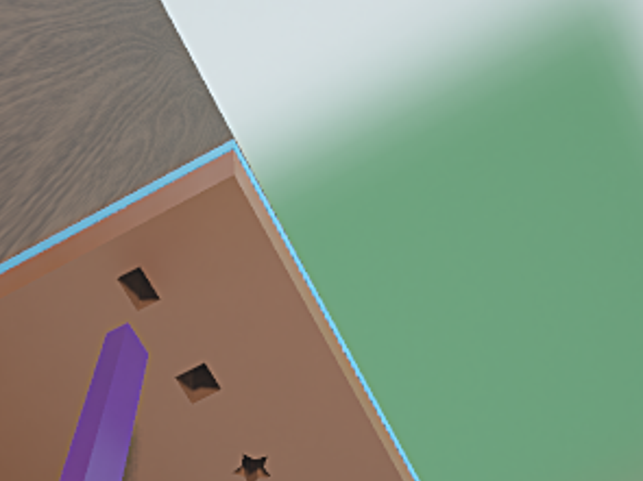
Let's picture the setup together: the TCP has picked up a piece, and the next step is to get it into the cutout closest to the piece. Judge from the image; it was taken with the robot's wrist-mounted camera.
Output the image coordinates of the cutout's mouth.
(138, 289)
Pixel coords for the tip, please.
(127, 342)
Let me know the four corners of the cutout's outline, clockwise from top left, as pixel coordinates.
(116, 278), (139, 266), (160, 299), (137, 311)
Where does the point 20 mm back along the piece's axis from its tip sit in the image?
(115, 391)
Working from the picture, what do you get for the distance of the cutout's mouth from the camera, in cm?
20.0 cm
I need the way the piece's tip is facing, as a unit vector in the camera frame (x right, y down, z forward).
[-0.03, -0.43, 0.90]
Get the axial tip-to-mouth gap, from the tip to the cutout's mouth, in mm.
17.1
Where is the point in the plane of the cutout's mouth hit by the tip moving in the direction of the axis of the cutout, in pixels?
(135, 309)
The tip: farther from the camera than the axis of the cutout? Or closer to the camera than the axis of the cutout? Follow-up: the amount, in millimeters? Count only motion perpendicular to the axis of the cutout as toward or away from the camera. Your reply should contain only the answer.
4.7 mm farther
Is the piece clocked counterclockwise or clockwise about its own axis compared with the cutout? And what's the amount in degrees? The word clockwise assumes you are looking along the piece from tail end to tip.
0 deg
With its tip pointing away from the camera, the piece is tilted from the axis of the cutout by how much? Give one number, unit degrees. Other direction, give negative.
-1
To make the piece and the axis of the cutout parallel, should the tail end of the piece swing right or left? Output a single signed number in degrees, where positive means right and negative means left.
1
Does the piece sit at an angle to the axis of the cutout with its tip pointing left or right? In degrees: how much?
1 deg right
